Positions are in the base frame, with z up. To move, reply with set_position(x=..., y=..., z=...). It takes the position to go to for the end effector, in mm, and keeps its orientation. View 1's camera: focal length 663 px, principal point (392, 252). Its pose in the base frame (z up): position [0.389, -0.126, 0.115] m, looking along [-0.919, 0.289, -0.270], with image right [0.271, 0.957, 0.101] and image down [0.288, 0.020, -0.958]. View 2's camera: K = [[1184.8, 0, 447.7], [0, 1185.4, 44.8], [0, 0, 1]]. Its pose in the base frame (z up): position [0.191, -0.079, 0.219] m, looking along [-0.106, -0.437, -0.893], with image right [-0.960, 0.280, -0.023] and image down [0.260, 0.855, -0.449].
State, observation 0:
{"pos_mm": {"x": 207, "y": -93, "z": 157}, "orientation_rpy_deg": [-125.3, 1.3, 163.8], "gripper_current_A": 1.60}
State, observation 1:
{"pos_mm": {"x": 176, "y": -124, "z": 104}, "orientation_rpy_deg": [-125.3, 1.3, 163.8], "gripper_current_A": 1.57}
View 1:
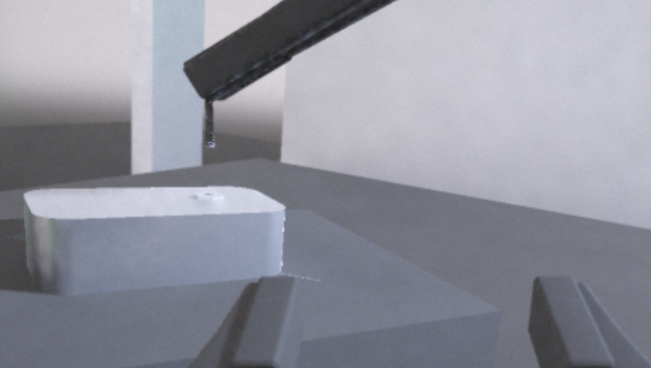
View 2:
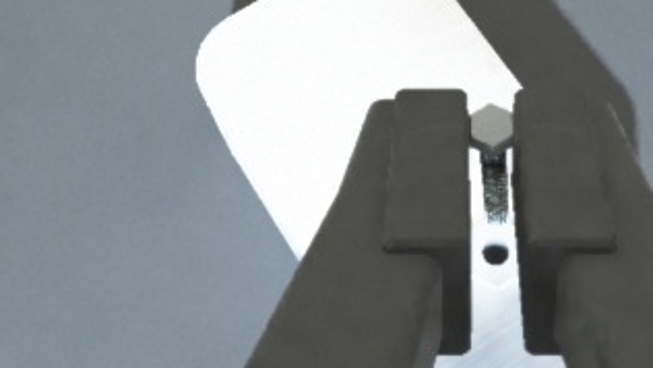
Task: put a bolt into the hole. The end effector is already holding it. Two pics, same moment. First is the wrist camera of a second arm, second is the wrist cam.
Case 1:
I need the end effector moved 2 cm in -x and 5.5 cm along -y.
set_position(x=156, y=-179, z=104)
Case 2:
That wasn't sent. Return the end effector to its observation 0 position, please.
set_position(x=207, y=-93, z=157)
